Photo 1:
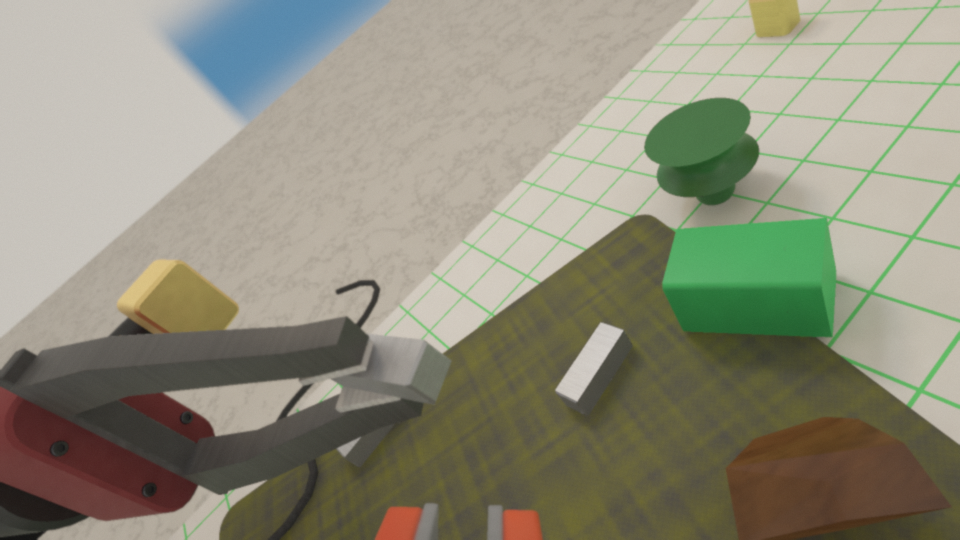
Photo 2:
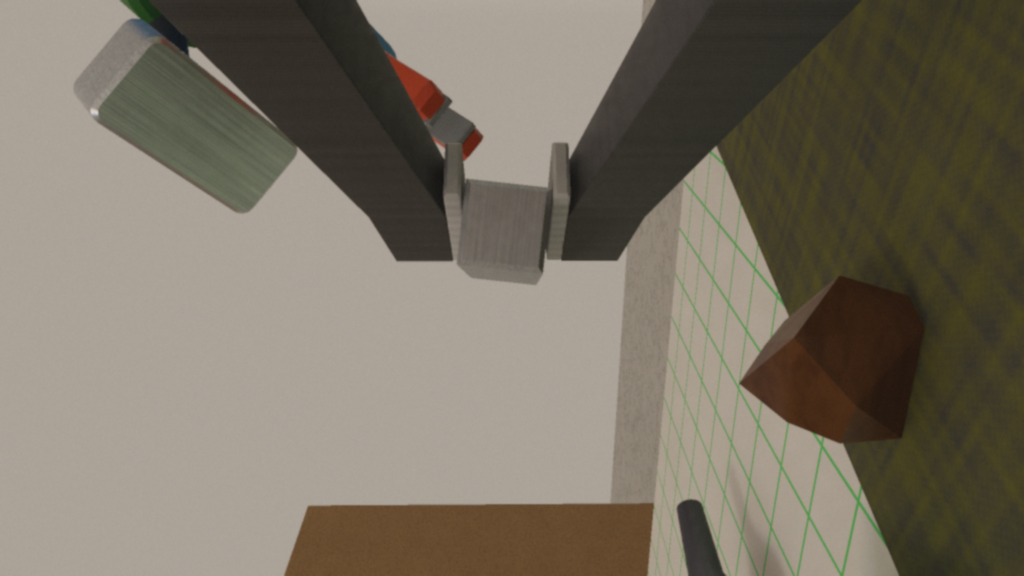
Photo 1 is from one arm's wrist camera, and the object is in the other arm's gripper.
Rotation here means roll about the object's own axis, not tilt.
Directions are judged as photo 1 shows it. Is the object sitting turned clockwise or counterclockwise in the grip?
Counterclockwise

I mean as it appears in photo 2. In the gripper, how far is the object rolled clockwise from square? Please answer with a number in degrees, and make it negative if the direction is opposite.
7

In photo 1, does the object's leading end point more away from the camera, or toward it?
Toward
